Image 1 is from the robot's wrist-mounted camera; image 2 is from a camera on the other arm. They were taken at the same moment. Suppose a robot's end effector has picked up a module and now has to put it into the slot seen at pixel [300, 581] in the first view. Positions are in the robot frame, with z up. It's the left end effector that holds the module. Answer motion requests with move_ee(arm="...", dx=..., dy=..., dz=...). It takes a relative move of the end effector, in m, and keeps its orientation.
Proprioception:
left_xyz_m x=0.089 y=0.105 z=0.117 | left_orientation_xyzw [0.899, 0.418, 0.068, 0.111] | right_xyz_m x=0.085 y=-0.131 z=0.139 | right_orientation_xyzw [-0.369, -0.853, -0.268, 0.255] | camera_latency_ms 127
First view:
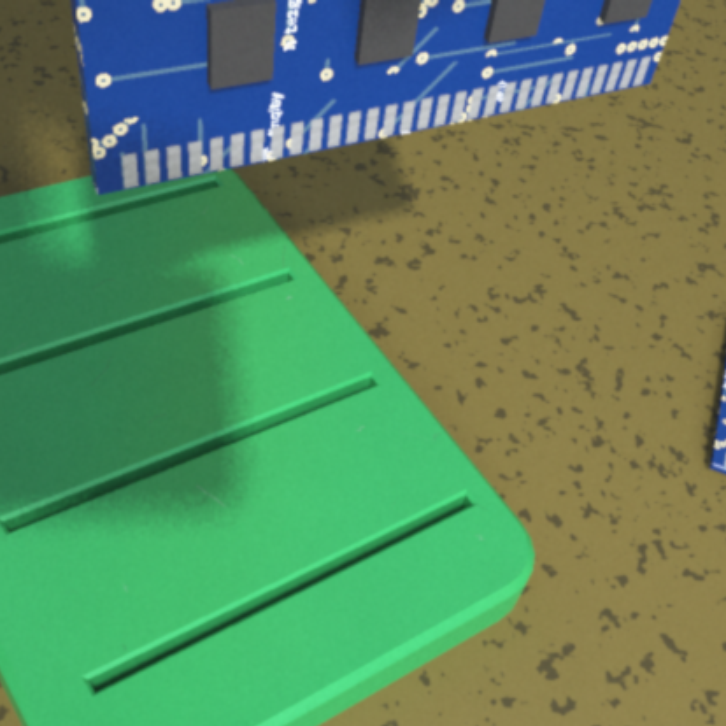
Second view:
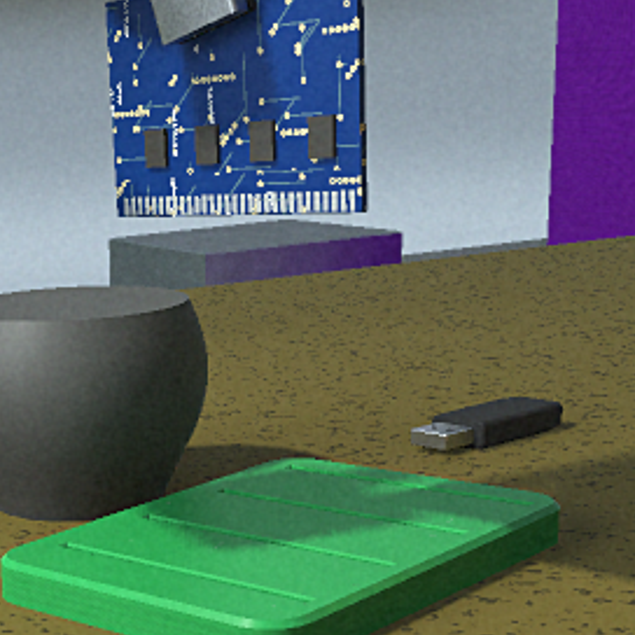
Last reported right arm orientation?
[-0.369, -0.853, -0.268, 0.255]
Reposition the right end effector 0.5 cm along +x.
move_ee(arm="right", dx=0.005, dy=0.000, dz=0.000)
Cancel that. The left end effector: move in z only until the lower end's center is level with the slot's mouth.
move_ee(arm="left", dx=0.000, dy=0.000, dz=-0.072)
